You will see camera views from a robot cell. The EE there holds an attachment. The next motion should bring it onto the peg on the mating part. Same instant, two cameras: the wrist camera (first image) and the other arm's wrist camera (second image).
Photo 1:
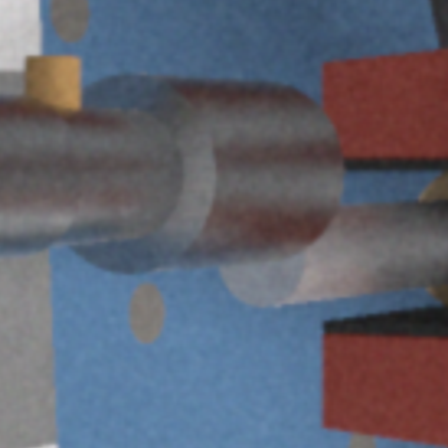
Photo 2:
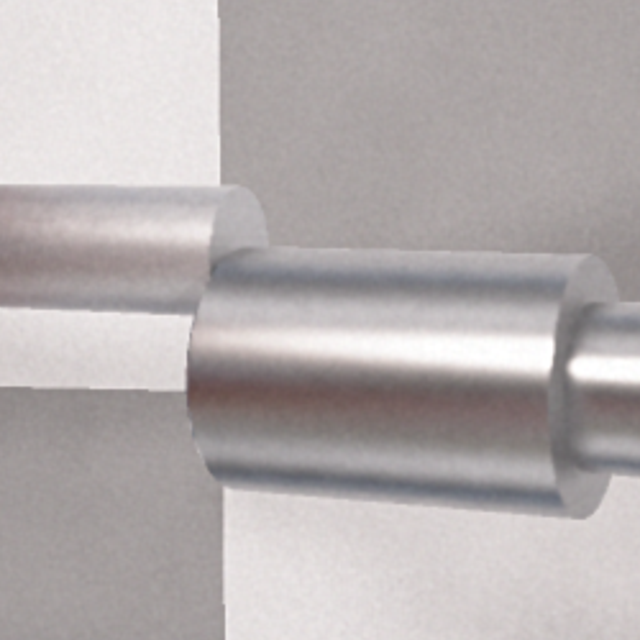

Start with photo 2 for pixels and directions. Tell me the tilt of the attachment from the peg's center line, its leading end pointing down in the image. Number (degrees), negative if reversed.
0

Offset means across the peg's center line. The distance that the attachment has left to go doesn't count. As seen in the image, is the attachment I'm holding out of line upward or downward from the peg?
downward

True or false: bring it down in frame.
False

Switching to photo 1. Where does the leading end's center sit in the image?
(264, 171)

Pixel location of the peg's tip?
(261, 257)

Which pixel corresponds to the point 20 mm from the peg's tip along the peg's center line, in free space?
(130, 268)

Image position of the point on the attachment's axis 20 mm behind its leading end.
(132, 173)

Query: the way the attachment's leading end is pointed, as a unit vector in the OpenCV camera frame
[0.42, -0.01, 0.91]

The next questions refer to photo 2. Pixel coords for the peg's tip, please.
(239, 252)

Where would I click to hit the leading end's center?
(241, 367)

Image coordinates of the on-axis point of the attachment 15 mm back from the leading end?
(487, 381)

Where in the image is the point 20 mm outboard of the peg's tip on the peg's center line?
(572, 261)

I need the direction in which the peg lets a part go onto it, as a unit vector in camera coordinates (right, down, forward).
[-0.90, -0.02, 0.44]

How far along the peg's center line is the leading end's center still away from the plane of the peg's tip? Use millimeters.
0.6 mm

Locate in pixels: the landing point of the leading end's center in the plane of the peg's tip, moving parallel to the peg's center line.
(232, 367)

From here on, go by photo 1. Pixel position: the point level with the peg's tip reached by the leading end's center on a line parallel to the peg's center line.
(267, 171)

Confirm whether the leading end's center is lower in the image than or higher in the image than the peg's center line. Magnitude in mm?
higher, 6.6 mm

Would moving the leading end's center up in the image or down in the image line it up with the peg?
down

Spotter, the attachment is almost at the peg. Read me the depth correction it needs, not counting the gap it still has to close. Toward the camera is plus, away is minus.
-0.9 mm

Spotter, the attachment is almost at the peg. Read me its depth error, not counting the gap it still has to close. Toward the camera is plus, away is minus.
+0.9 mm
